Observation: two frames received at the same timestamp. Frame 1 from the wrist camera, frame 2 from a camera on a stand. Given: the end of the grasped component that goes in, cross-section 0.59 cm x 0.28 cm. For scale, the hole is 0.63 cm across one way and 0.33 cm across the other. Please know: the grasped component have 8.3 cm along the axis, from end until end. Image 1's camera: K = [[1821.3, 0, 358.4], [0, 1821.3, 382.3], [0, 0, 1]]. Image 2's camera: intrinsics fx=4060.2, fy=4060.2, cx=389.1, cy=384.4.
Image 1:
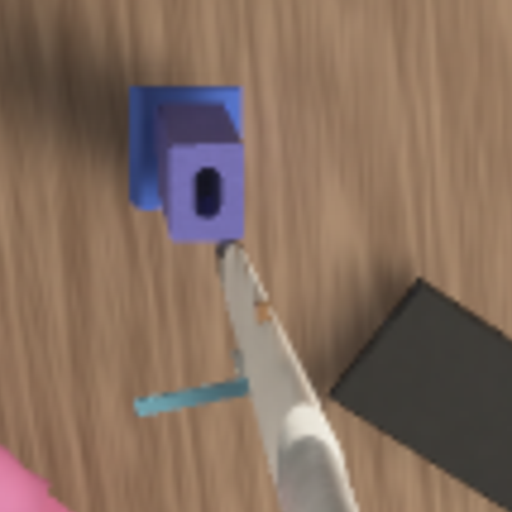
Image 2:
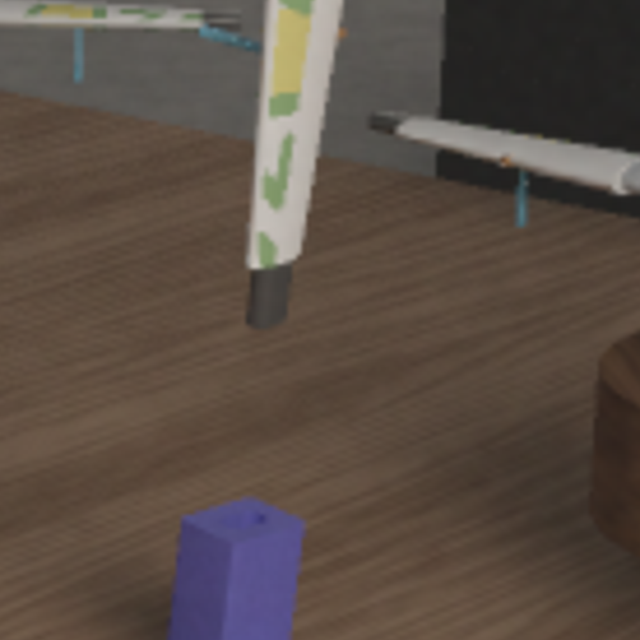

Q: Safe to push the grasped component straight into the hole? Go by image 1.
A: No. Twist the grasped component 10° clockwise, as seen from its tail end. Then guide it straight in.
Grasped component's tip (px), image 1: [230, 263]
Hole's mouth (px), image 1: [207, 193]
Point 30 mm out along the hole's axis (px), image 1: [240, 286]
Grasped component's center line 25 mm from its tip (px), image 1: [264, 358]
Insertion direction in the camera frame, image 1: [-0.19, -0.41, 0.89]
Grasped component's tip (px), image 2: [265, 322]
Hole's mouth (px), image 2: [243, 520]
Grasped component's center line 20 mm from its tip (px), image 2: [286, 147]
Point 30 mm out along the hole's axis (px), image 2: [274, 265]
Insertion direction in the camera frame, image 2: [-0.12, 0.93, 0.34]
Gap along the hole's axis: 23.4 mm
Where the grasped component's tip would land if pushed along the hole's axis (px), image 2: [241, 519]
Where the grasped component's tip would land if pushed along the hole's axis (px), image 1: [205, 193]
